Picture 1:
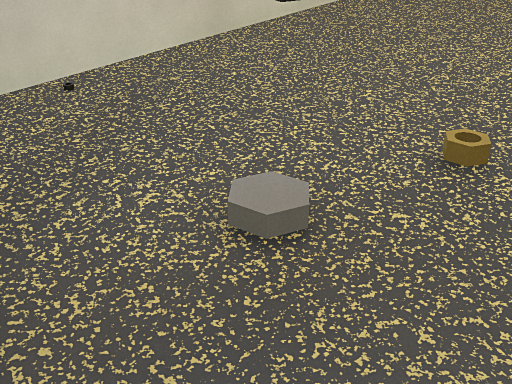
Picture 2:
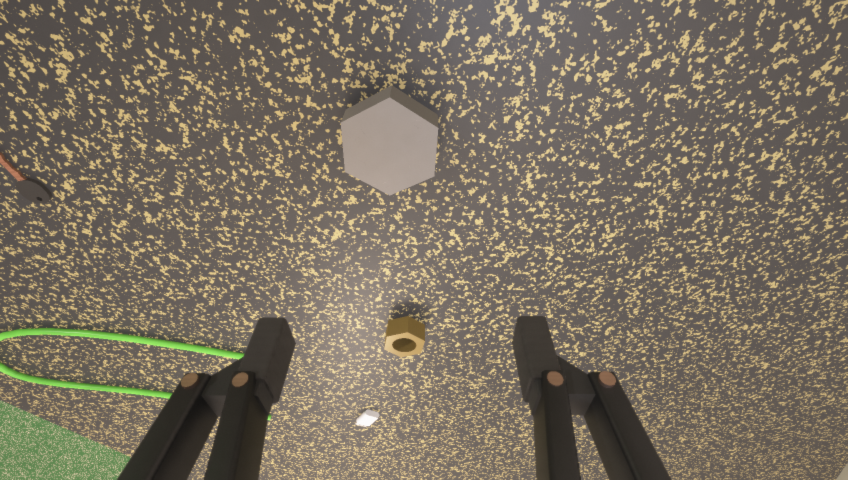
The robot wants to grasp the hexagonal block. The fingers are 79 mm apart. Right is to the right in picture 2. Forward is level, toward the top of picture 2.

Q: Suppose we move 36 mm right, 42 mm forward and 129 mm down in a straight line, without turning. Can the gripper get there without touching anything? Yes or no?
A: Yes
